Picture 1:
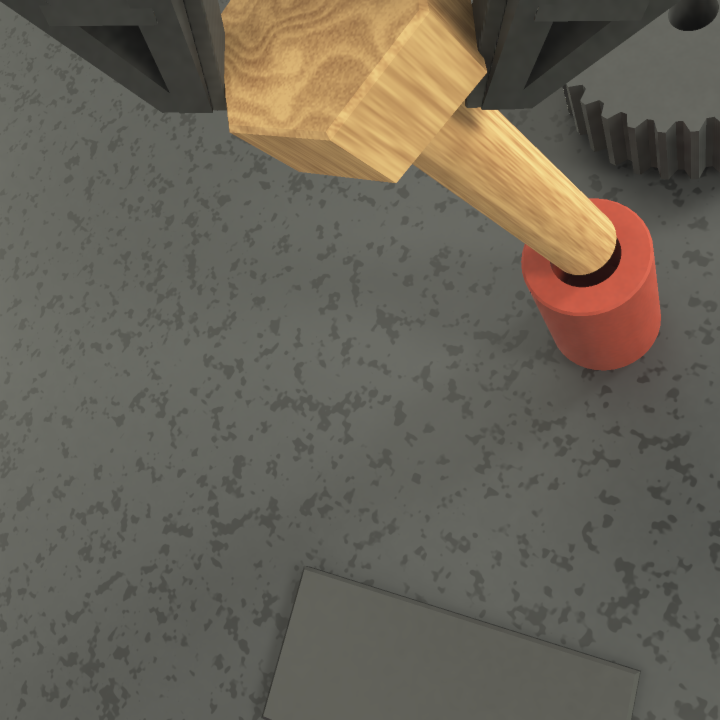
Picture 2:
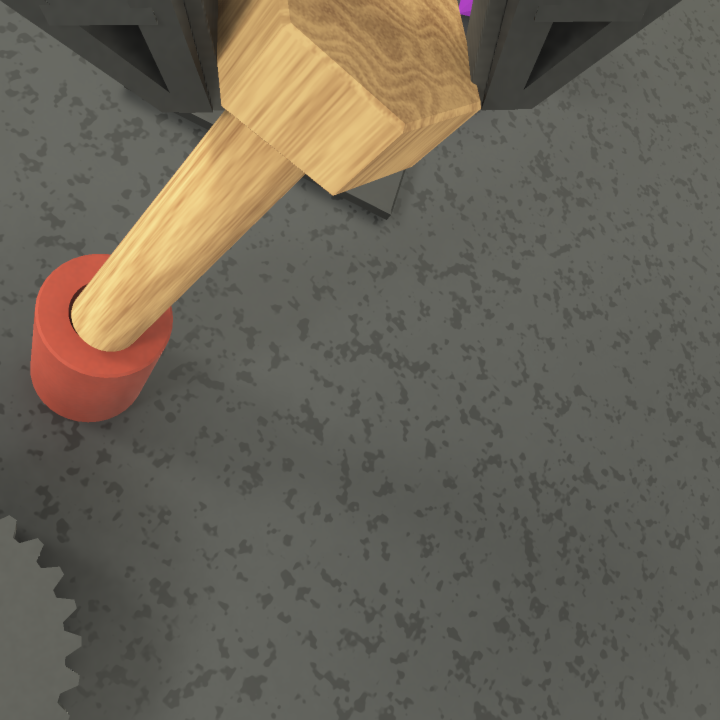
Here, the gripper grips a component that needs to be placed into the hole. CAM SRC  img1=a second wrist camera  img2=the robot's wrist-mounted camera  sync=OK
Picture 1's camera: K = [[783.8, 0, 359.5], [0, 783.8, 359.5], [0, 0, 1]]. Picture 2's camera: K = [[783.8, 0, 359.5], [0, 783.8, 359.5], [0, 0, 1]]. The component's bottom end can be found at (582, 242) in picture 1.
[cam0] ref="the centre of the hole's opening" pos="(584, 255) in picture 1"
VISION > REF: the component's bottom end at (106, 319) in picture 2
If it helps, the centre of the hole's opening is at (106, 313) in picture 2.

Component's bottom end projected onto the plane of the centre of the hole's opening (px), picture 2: (105, 322)

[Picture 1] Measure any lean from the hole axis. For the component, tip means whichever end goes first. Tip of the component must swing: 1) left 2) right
1

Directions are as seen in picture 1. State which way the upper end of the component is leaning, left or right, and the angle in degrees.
Left, 14 degrees
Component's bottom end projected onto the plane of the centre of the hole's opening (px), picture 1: (584, 246)
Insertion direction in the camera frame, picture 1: [0.38, 0.30, 0.88]
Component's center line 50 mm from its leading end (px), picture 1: (411, 99)
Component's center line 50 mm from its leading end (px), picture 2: (282, 123)

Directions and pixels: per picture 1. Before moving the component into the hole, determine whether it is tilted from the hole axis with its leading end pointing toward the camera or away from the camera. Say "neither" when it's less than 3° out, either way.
Away

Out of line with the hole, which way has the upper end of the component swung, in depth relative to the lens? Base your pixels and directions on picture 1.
Toward the lens
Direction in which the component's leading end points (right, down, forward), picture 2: [-0.59, 0.35, 0.73]
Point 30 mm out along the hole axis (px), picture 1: (553, 150)
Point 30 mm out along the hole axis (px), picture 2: (134, 222)

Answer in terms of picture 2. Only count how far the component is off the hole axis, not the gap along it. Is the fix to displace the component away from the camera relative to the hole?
Yes

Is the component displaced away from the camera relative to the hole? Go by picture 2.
No
